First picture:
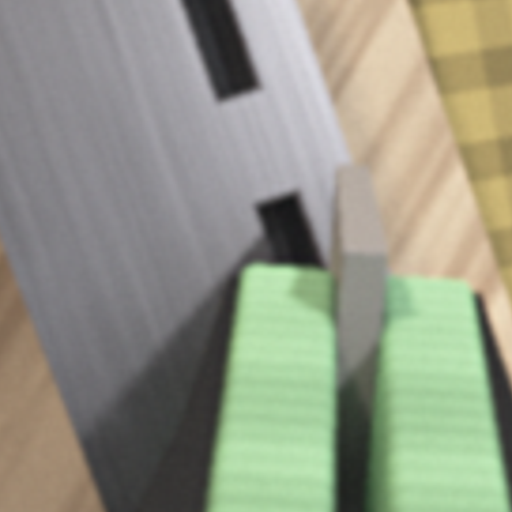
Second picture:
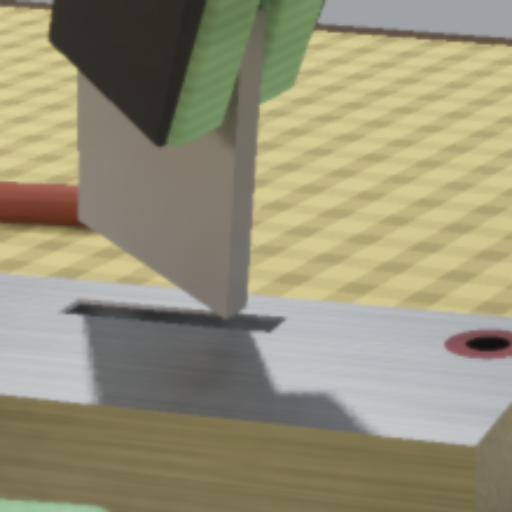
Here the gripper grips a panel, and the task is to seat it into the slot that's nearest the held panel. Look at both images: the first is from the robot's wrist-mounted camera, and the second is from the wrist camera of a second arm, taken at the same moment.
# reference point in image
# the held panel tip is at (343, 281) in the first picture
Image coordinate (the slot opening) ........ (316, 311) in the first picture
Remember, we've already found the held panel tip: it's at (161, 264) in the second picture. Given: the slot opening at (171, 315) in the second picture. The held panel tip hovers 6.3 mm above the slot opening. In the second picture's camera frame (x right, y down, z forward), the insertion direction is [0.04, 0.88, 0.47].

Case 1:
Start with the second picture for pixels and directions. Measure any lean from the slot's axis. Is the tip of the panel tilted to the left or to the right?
The tip is tilted to the left.

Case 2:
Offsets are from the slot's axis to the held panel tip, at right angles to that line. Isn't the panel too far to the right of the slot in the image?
No

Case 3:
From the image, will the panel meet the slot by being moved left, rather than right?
No

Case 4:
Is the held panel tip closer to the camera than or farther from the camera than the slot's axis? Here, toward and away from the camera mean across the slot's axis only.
Farther

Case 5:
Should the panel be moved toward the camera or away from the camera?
toward the camera

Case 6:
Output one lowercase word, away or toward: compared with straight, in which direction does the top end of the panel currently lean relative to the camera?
toward

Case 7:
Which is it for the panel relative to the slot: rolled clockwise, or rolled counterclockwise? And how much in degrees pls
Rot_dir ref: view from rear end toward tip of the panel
22 degrees clockwise
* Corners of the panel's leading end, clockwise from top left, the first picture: (336, 163), (368, 165), (350, 391), (319, 389)
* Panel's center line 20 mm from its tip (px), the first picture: (346, 325)
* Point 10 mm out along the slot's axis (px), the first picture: (332, 310)
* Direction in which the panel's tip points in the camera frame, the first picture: [-0.04, -0.32, 0.95]
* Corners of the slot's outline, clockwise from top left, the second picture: (62, 312), (79, 300), (283, 318), (268, 331)
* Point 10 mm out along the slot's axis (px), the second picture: (167, 247)
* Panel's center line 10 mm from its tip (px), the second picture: (162, 206)
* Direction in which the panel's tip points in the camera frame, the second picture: [-0.06, 0.67, 0.74]
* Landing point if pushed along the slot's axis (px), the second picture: (163, 306)
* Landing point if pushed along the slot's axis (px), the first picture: (333, 283)

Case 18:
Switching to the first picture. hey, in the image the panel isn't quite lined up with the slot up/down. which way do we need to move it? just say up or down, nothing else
down
